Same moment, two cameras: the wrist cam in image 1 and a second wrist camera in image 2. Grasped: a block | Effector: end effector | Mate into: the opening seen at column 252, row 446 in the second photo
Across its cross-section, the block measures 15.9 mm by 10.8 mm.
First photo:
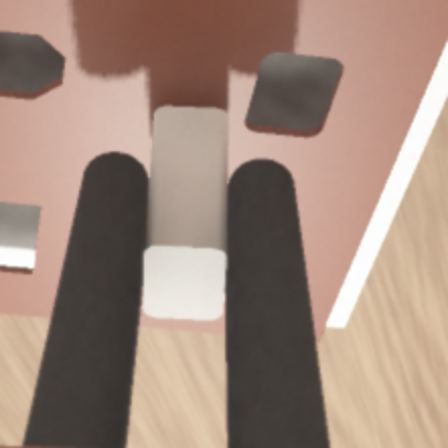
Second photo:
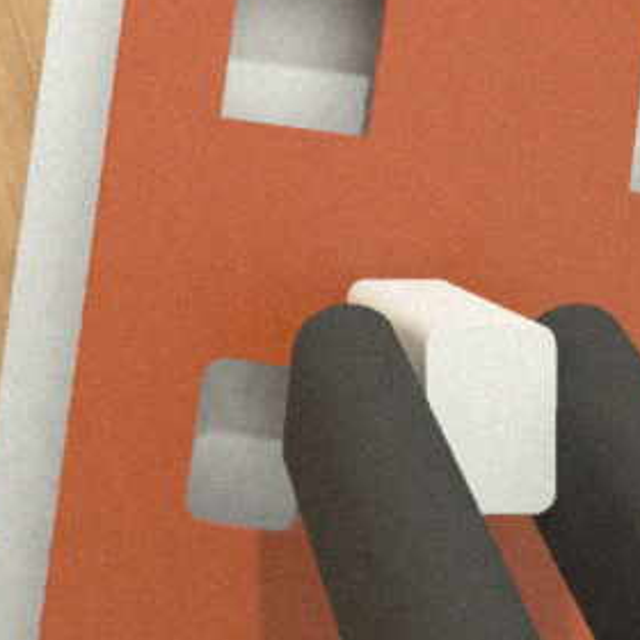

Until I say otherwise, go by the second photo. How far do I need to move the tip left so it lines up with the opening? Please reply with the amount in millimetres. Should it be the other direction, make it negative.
14.5
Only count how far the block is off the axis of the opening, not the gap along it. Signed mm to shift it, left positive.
14.5 mm
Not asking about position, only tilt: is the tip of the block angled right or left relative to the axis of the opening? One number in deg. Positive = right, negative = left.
-2
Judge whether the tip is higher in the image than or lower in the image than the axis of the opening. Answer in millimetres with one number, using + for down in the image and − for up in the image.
-9.1
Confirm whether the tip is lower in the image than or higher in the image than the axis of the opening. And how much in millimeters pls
9.1 mm higher
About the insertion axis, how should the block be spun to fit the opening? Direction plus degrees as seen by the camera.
CW 8°
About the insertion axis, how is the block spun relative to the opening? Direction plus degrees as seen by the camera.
CCW 8°
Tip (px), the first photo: (190, 144)
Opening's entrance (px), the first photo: (293, 96)
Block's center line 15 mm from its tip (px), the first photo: (186, 223)
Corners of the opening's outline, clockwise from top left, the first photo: (264, 50), (347, 59), (319, 139), (241, 131)
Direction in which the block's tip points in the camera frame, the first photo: [0.06, -0.69, 0.73]
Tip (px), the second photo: (401, 359)
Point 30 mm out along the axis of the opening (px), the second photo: (310, 530)
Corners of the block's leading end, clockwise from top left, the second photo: (347, 279), (455, 279), (455, 439), (347, 439)
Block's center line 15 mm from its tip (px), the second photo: (450, 391)
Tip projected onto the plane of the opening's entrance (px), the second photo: (397, 356)
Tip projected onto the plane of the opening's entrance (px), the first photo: (190, 137)
